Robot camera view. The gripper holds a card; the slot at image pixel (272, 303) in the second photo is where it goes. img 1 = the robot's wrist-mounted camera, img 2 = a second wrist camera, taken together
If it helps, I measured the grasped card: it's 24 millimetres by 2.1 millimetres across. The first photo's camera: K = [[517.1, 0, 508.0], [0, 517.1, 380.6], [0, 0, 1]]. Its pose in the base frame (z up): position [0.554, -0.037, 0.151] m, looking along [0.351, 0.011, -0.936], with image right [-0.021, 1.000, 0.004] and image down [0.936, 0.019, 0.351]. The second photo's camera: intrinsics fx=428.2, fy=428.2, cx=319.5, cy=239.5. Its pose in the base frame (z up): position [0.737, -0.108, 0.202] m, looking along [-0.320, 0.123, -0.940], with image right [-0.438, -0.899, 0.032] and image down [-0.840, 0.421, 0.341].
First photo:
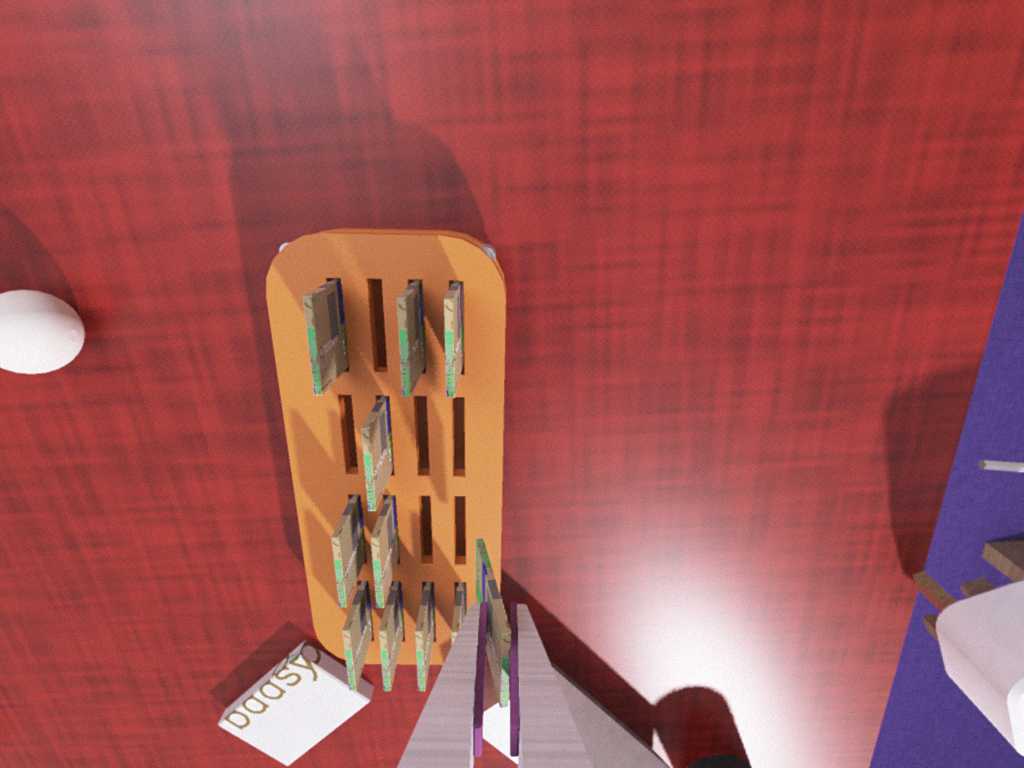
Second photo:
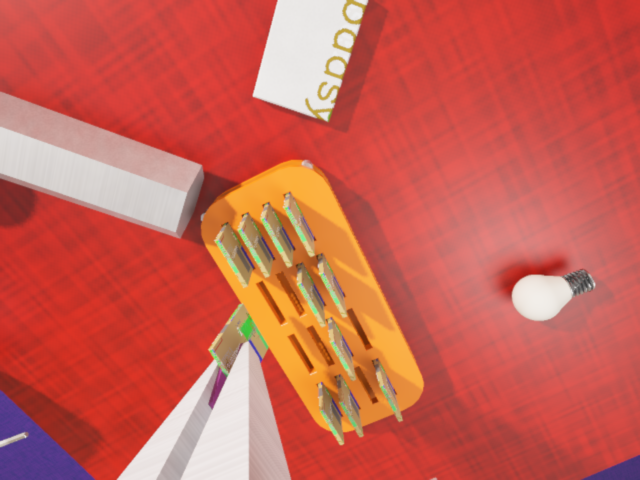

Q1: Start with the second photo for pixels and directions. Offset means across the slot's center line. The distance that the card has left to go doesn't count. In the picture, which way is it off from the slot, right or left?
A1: left

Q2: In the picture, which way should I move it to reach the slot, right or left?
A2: right

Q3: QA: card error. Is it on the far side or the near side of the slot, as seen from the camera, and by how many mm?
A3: Far side, 3.3 mm

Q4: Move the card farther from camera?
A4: No

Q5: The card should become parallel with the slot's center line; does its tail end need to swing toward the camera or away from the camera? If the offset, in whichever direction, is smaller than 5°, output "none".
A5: Toward

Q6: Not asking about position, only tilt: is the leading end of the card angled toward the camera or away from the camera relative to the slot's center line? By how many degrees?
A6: Toward, 6°

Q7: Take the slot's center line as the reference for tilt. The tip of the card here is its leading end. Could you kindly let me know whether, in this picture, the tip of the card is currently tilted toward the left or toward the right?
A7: The tip is tilted toward the right.

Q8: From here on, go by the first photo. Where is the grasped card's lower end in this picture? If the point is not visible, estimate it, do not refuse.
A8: (479, 571)

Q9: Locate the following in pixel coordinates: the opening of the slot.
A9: (459, 531)

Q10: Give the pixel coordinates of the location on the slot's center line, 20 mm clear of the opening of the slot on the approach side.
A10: (453, 577)

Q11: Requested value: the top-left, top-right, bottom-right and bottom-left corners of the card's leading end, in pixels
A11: (475, 538), (483, 537), (482, 603), (475, 604)

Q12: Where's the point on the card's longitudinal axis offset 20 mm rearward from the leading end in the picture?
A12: (494, 629)

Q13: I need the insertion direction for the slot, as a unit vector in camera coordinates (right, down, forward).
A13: [0.00, -0.35, 0.94]

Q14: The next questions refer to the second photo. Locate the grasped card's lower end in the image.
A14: (254, 325)

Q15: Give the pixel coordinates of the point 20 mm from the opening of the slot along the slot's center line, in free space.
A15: (268, 325)

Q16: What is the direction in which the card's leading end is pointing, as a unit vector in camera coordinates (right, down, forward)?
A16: [0.20, -0.39, 0.90]

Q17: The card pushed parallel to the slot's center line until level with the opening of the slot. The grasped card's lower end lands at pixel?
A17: (258, 307)

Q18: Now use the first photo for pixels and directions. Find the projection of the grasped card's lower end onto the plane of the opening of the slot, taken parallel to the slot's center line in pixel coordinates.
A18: (481, 535)
